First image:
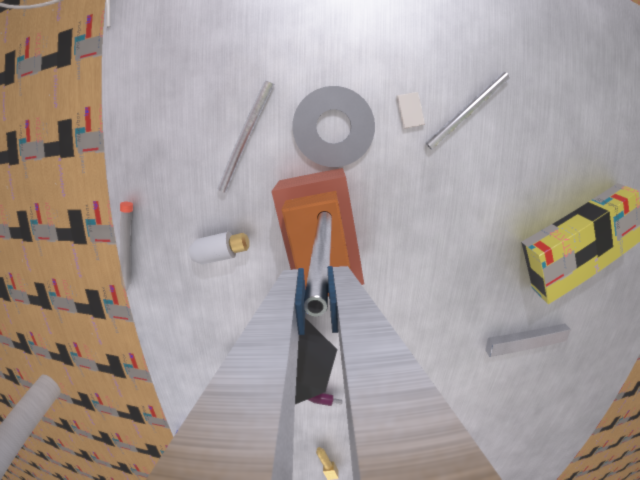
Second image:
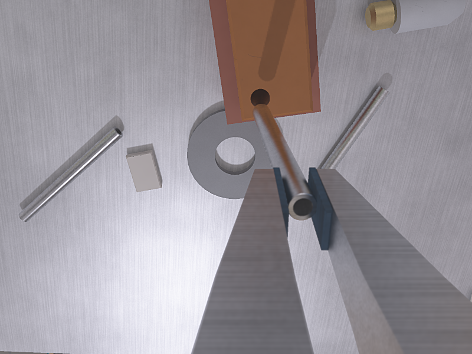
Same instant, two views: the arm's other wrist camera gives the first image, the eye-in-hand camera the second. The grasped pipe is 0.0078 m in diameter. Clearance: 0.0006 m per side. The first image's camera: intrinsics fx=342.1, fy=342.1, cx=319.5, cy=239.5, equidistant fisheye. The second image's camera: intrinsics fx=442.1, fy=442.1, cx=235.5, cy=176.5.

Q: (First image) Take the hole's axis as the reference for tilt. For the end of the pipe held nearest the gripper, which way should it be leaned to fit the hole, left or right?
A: right

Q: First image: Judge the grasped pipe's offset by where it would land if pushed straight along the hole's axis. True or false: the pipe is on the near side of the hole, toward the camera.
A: True

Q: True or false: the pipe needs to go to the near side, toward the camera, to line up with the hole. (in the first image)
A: False
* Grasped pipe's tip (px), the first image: [324, 218]
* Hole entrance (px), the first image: [324, 218]
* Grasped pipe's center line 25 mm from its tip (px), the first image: [323, 234]
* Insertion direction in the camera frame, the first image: [0.01, -0.35, 0.94]
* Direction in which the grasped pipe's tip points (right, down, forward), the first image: [0.05, -0.36, 0.93]
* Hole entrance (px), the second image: [260, 98]
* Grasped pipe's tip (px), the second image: [261, 112]
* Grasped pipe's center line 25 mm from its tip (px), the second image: [268, 129]
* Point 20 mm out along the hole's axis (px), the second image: [264, 110]
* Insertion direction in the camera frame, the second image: [-0.03, -0.41, 0.91]
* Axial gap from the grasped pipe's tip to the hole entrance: 11.5 mm
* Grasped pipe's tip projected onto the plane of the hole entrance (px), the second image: [259, 105]
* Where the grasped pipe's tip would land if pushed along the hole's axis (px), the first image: [324, 212]
